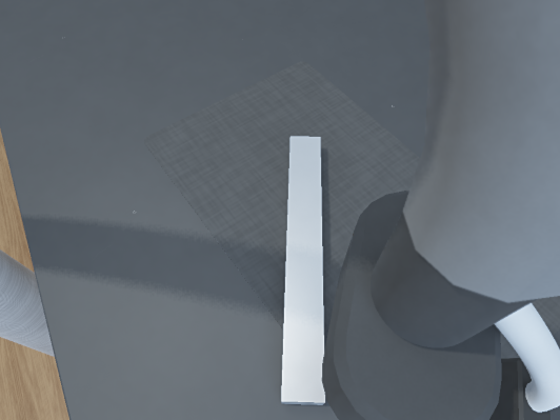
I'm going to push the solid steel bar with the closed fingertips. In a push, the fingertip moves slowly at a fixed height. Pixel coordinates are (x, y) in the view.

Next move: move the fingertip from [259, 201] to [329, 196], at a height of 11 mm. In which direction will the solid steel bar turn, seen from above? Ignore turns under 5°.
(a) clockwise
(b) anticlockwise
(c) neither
a
